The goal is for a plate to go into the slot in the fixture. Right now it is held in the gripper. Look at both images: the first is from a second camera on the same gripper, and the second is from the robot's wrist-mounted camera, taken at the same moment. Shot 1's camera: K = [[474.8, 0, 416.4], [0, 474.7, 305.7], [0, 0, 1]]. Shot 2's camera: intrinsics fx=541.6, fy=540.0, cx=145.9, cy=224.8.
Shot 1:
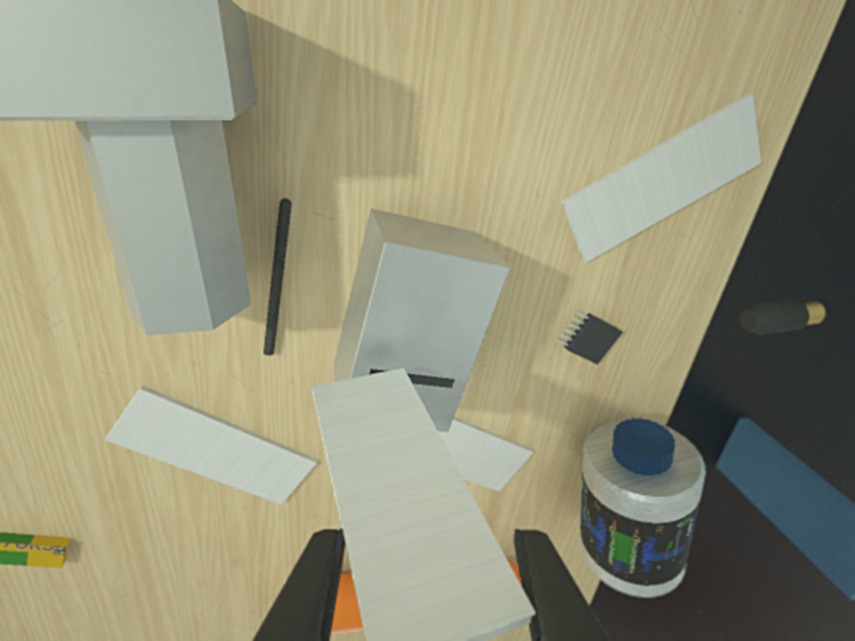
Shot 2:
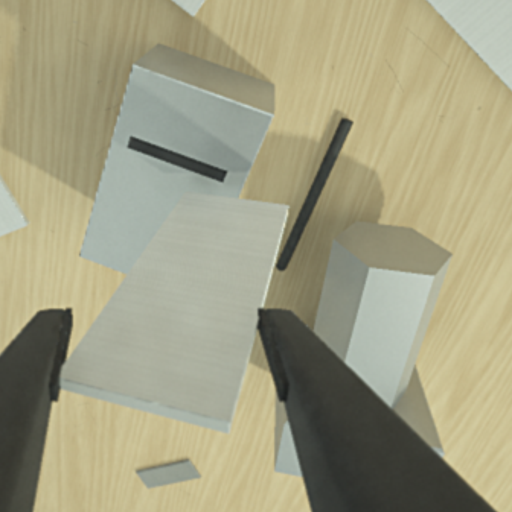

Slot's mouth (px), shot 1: [412, 378]
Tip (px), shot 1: [359, 380]
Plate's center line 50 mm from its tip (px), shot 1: [398, 484]
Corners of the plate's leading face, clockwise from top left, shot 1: [311, 386], [403, 367], [403, 374], [312, 393]
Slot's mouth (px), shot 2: [176, 159]
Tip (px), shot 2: [235, 202]
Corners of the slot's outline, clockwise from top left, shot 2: [130, 135], [227, 171], [223, 182], [126, 147]
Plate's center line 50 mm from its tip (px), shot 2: [196, 282]
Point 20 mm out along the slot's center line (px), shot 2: [166, 181]
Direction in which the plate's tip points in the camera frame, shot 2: [0.33, -0.43, 0.84]
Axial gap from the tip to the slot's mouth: 9.6 mm
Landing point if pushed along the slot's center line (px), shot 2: [237, 190]
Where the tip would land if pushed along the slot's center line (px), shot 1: [356, 365]
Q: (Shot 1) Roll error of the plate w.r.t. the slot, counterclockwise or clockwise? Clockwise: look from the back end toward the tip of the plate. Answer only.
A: Counterclockwise
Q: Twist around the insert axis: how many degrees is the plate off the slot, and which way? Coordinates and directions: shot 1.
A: 17°, counterclockwise
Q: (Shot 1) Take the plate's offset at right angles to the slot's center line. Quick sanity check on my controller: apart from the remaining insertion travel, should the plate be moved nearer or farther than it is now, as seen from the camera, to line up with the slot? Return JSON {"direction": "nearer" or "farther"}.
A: {"direction": "farther"}
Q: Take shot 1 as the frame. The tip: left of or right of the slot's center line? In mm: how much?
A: Left, 19.5 mm
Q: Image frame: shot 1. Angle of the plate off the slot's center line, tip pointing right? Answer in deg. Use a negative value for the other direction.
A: -7
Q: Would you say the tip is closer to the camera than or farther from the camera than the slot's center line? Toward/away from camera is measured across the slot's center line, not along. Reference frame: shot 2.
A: Farther
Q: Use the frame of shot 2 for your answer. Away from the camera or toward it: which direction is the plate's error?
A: Away from the camera.
